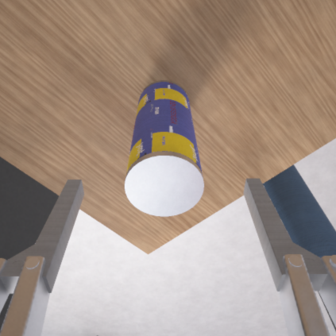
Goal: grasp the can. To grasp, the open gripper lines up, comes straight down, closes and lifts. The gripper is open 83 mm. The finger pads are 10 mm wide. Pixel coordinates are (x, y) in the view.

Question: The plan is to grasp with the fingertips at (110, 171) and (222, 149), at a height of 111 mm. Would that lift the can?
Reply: Yes
